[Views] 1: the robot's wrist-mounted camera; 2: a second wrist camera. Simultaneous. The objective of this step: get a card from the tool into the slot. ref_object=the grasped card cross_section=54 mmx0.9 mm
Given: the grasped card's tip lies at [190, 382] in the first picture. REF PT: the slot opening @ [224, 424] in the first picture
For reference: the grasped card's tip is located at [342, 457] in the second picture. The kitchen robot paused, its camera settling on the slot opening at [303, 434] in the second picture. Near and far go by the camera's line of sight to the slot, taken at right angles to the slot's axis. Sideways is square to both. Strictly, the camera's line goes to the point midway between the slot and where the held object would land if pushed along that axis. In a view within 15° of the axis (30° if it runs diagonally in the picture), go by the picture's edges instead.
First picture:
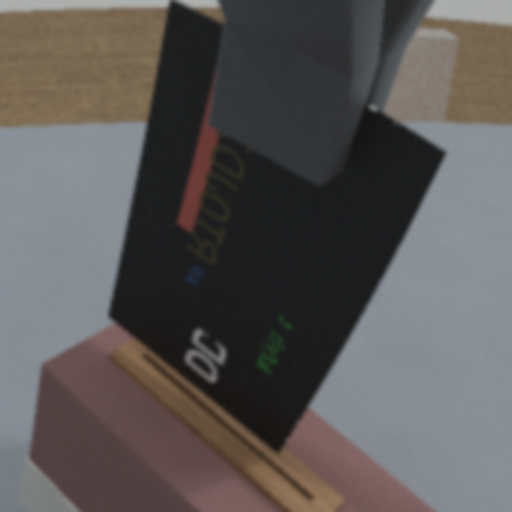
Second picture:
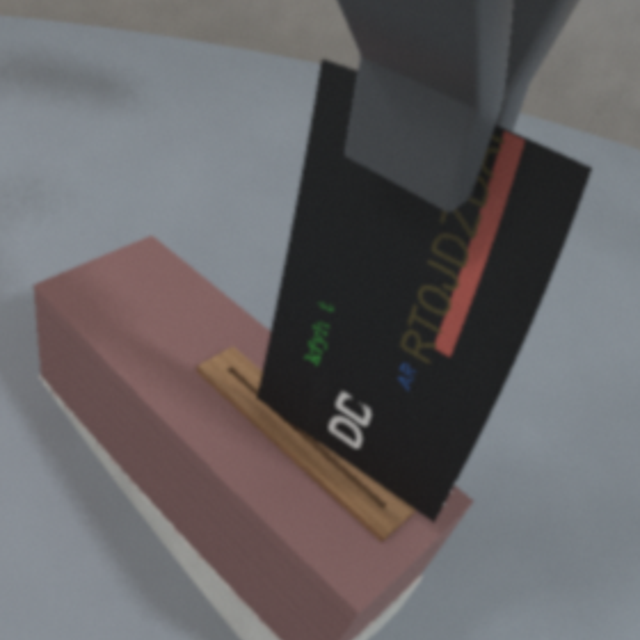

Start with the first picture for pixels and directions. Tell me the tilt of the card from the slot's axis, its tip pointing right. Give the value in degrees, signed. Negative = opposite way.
-1.9
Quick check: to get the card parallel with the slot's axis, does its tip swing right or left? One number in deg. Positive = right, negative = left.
1.9
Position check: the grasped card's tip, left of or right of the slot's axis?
left
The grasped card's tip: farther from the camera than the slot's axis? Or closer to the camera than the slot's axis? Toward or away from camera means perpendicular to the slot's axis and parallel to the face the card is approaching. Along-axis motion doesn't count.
farther
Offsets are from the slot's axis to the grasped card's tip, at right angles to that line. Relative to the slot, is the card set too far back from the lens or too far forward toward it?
Too far back from the lens, 5.4 mm.
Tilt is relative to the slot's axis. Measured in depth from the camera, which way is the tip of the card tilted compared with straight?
Away from the camera
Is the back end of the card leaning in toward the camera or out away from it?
toward
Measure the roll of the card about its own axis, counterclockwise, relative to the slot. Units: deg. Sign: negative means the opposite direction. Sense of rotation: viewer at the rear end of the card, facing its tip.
4.5
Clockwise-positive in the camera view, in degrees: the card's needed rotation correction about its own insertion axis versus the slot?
4.5°
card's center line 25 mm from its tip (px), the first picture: [217, 314]
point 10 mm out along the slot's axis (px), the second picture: [311, 407]
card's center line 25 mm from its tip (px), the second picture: [369, 378]
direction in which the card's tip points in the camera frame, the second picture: [-0.07, 0.82, 0.57]
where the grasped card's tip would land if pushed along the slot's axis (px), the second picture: [338, 466]
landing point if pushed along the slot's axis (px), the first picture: [187, 391]
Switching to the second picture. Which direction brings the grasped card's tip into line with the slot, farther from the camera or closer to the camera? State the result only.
farther
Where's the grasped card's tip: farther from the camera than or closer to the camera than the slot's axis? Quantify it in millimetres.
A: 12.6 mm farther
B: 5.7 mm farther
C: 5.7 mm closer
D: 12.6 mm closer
C
